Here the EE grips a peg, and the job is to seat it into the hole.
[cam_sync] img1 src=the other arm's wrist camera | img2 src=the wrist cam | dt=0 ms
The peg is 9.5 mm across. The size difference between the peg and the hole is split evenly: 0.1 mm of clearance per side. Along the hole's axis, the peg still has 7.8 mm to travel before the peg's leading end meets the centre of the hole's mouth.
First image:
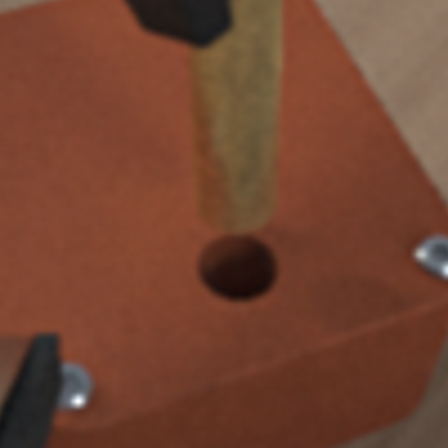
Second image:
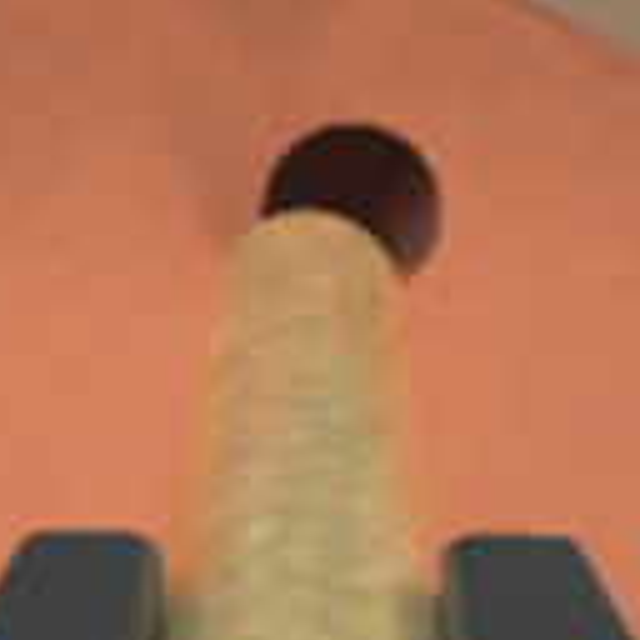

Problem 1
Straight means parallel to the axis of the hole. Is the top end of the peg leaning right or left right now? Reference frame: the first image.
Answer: Left
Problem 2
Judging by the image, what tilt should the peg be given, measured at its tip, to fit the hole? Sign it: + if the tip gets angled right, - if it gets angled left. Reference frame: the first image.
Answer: -5°
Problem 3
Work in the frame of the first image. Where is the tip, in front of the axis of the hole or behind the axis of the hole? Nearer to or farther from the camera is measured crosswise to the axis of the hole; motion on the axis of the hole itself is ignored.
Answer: behind
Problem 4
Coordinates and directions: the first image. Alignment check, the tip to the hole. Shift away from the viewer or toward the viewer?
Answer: toward
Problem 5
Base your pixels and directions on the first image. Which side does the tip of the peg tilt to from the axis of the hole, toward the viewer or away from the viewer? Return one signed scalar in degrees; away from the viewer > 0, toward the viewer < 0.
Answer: -5
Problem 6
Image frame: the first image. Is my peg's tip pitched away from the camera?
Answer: No.
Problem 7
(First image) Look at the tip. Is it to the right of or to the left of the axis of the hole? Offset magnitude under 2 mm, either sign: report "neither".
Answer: neither
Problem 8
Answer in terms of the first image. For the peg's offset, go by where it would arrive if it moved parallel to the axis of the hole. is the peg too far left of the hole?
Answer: yes
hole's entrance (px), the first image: (237, 267)
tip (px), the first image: (236, 201)
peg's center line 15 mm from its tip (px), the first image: (235, 107)
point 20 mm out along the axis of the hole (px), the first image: (250, 163)
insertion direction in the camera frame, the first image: [-0.11, 0.56, 0.82]
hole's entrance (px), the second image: (351, 212)
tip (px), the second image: (305, 305)
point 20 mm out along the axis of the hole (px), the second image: (373, 309)
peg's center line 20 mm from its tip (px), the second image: (303, 490)
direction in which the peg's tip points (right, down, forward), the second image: [0.01, -0.14, 0.99]
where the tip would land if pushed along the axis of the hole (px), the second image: (301, 267)
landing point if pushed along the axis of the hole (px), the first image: (232, 240)
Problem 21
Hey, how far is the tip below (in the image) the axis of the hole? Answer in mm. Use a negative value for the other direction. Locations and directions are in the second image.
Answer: 3
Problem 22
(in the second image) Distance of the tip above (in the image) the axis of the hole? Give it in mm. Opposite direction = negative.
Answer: -3
